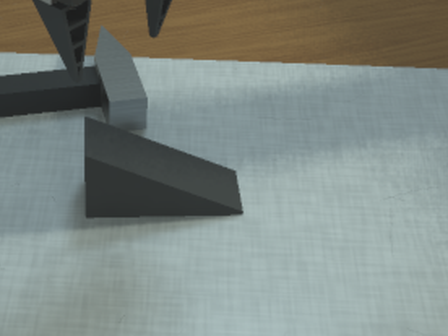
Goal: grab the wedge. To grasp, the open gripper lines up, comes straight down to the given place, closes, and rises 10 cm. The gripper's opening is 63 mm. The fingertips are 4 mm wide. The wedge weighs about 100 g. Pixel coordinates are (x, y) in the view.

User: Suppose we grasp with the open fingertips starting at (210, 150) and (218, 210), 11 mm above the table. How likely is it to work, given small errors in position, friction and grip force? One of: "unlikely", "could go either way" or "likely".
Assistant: could go either way
